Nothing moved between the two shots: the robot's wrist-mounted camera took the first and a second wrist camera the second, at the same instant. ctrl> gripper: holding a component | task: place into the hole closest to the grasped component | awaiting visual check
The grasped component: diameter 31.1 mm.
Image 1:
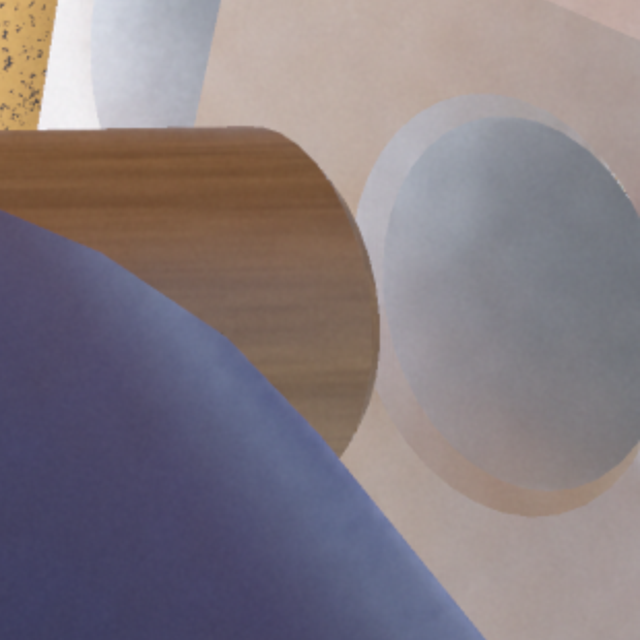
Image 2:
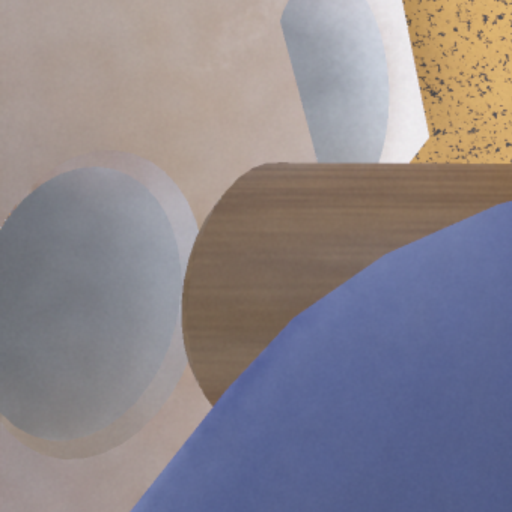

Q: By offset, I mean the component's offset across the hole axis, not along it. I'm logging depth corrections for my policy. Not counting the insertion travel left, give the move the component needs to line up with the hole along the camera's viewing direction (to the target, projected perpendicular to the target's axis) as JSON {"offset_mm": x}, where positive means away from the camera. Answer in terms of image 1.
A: {"offset_mm": -1.2}
